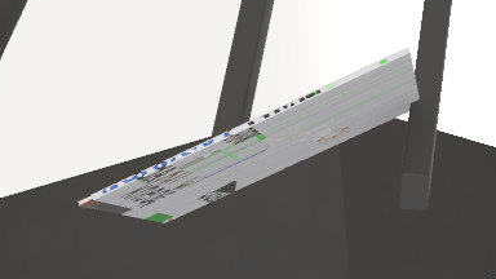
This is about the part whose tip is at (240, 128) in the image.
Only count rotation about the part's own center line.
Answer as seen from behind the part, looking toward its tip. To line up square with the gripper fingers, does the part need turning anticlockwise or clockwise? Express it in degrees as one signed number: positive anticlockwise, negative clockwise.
30
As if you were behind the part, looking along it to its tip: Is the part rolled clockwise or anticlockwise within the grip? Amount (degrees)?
30 deg clockwise
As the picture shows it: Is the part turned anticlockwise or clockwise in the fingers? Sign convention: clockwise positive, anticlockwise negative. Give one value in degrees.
-30
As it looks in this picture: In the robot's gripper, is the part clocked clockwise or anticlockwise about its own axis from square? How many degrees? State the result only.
30 deg anticlockwise
